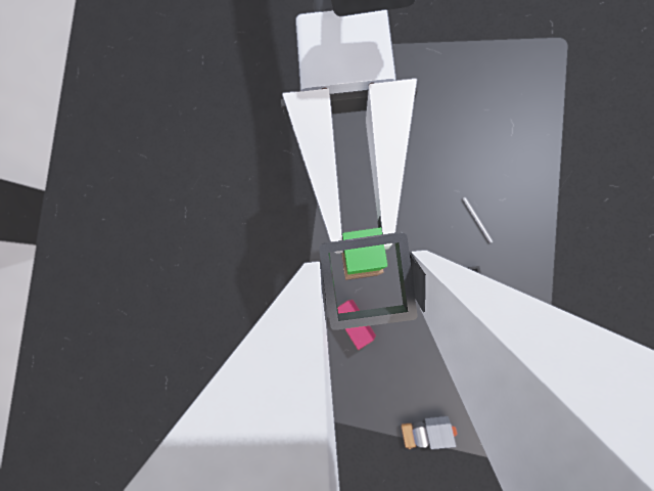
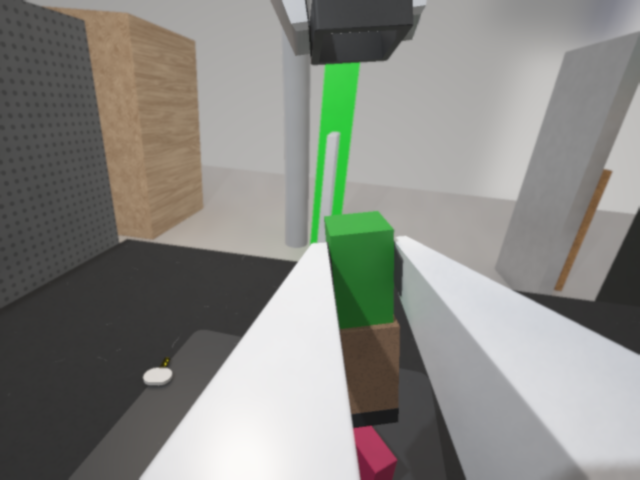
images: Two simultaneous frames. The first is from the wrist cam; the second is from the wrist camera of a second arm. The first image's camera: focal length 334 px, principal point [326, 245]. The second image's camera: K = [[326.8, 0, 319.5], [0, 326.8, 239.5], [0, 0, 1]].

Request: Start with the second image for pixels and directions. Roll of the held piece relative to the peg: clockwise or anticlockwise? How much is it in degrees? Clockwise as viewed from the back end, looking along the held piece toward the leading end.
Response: 0 deg

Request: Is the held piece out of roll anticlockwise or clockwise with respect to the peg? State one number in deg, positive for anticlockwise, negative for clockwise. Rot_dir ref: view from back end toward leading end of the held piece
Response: 0

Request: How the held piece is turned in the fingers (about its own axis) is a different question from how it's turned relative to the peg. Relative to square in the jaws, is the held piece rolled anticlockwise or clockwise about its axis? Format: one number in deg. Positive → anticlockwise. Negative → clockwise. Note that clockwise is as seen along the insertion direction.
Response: 2

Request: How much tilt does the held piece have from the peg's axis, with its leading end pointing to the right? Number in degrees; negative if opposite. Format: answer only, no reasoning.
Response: 1

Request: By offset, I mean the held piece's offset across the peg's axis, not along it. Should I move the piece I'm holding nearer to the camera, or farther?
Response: I should move it nearer.

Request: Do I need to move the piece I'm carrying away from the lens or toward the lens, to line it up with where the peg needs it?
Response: I need to move it toward the lens.

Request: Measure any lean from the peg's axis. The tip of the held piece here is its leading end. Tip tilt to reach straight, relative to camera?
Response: 12° away from the camera.

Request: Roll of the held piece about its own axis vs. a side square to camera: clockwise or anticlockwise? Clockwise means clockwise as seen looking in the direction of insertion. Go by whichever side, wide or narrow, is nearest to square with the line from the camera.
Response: anticlockwise
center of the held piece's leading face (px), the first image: [366, 277]
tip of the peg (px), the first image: [364, 249]
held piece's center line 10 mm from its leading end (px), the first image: [368, 281]
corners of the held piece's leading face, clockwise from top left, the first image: [320, 243], [401, 231], [412, 311], [331, 322]
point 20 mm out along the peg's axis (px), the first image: [366, 245]
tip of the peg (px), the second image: [356, 222]
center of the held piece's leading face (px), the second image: [356, 47]
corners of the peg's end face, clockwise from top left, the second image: [323, 216], [378, 210], [394, 229], [330, 236]
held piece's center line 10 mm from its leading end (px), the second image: [354, 20]
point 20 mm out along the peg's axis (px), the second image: [354, 175]
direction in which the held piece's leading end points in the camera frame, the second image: [0.08, 0.98, 0.18]
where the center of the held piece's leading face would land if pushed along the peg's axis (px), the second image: [361, 207]
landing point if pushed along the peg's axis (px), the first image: [359, 281]
